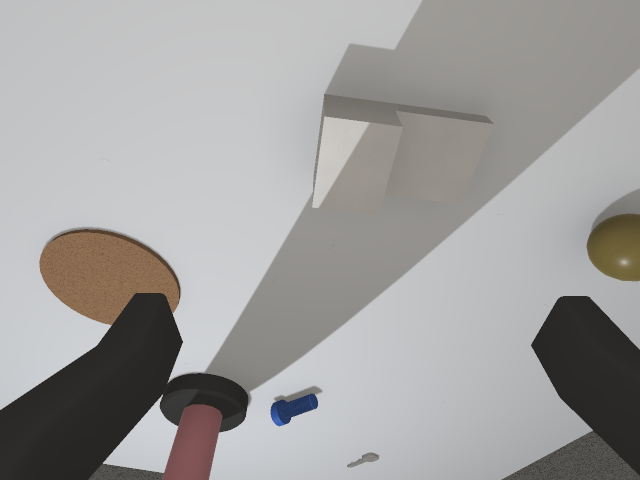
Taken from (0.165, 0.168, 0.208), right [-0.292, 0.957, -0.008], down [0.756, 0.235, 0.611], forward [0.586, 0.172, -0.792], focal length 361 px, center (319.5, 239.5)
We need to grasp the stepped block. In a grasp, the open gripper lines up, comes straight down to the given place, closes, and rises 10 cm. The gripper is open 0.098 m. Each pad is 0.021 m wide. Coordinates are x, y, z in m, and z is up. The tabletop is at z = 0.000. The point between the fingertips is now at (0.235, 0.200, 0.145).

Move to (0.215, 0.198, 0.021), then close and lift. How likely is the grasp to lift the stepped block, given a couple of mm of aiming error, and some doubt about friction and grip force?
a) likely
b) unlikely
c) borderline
a
